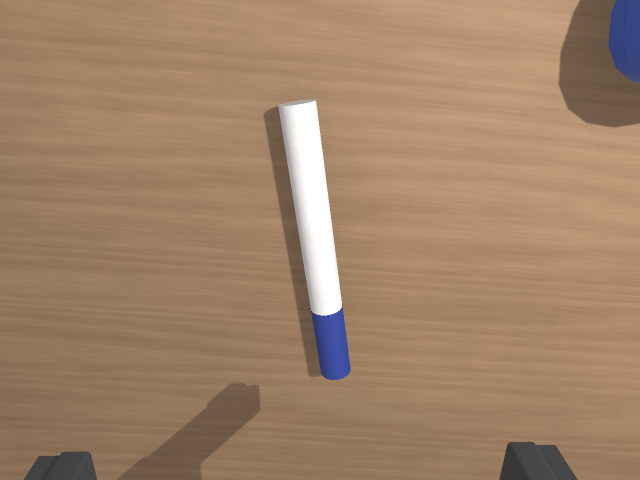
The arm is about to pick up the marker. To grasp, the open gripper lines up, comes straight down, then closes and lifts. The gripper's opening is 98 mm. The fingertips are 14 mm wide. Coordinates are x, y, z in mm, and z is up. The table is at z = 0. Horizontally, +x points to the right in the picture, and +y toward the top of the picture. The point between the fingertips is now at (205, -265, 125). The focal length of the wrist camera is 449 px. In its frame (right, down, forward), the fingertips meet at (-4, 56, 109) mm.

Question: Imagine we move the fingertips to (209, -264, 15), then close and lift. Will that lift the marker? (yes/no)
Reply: no
